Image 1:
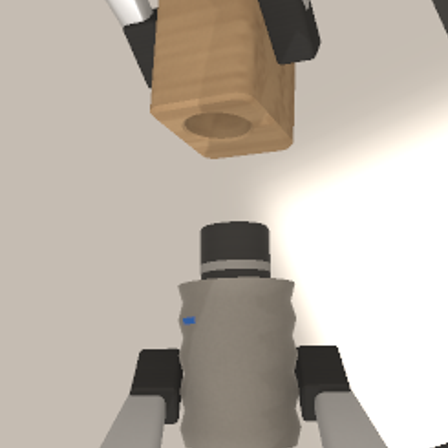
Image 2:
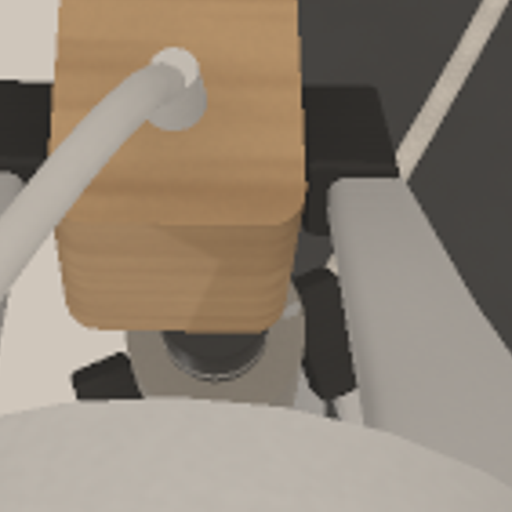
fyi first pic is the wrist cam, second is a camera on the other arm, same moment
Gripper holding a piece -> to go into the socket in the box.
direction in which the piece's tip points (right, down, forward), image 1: [-0.02, -0.98, 0.17]
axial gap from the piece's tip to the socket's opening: 22.9 mm
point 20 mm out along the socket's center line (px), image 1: (213, 217)
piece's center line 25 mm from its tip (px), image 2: (216, 351)
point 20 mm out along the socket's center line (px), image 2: (172, 290)
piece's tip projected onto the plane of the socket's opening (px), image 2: (218, 226)
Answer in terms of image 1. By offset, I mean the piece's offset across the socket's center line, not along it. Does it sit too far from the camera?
No.
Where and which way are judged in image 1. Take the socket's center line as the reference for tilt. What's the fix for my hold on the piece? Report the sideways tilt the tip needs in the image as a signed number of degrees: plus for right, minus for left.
4°
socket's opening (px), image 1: (217, 127)
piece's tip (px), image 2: (213, 302)
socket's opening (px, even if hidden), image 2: (173, 223)
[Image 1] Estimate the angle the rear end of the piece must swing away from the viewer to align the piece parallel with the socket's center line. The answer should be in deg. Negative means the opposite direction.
-4
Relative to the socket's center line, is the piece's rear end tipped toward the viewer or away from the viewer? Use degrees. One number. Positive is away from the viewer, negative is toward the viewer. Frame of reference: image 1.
4
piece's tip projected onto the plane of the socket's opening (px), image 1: (238, 124)
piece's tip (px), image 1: (234, 228)
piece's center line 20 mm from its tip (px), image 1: (237, 326)
